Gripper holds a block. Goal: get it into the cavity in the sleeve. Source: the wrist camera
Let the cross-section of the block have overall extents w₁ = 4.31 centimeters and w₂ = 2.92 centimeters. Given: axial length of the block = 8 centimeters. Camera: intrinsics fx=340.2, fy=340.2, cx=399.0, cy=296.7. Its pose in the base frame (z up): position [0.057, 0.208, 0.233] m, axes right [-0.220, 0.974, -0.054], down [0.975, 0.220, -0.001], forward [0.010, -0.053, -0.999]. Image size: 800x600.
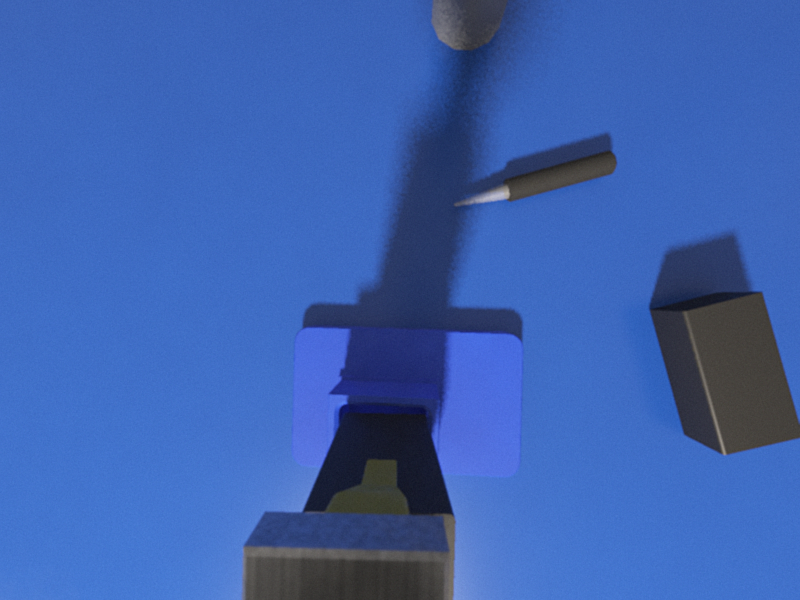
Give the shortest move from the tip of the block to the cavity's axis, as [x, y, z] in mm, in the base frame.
[0.1, -1.4, 0.0]
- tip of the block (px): (384, 441)

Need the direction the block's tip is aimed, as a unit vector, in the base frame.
[0.01, -0.07, -1.00]
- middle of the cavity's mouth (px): (382, 438)
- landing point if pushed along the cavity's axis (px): (384, 439)
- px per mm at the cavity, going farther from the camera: 1.9

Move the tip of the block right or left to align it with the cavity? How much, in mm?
left, 1.4 mm
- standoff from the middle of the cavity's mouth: 2.8 mm
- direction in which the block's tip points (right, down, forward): [-0.02, 0.00, 1.00]

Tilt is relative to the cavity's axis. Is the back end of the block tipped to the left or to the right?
right

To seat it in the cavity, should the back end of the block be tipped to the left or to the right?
left
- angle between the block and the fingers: 1°
